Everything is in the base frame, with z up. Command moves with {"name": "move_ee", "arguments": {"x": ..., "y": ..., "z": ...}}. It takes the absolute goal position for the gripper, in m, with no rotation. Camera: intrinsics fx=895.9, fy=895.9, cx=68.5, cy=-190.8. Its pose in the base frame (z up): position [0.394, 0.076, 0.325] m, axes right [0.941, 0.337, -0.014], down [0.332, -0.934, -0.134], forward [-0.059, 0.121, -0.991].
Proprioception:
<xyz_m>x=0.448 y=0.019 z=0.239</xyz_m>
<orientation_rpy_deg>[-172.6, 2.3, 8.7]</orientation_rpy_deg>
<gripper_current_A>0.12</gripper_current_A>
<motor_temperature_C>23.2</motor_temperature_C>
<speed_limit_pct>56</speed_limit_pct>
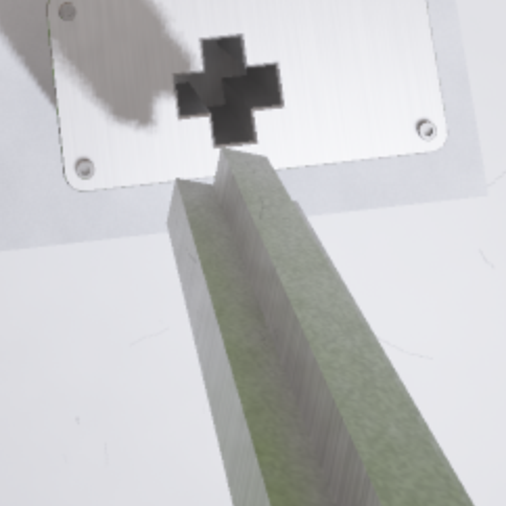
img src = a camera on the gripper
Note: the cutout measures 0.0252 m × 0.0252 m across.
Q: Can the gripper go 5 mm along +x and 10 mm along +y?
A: {"name": "move_ee", "arguments": {"x": 0.453, "y": 0.029, "z": 0.239}}
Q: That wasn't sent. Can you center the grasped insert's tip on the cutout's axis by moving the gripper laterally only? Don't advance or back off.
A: {"name": "move_ee", "arguments": {"x": 0.448, "y": 0.037, "z": 0.239}}
